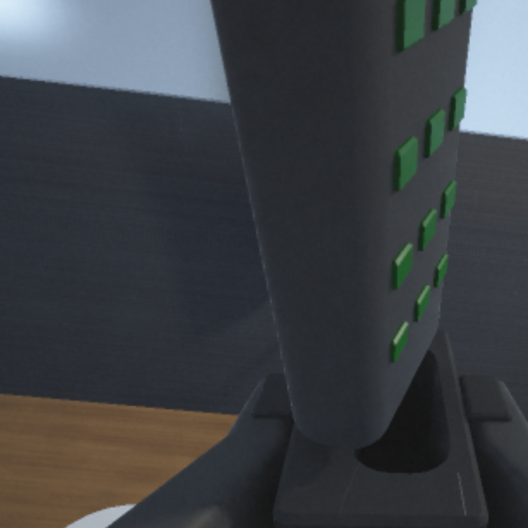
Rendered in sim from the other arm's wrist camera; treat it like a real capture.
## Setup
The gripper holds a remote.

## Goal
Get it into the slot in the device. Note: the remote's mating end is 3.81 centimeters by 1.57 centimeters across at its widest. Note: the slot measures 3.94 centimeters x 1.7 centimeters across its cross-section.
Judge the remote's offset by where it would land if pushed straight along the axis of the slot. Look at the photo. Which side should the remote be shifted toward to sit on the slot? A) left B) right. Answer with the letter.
B

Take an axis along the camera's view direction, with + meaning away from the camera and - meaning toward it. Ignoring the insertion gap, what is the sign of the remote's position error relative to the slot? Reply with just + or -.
-

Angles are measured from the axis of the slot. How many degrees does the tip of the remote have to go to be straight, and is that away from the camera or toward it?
10°, toward the camera

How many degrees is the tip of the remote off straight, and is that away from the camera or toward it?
10°, away from the camera

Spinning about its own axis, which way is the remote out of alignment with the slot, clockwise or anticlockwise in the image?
It's out clockwise.

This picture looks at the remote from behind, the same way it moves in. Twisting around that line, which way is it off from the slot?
Clockwise.

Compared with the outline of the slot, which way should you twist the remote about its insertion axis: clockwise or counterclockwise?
Twist it counterclockwise.
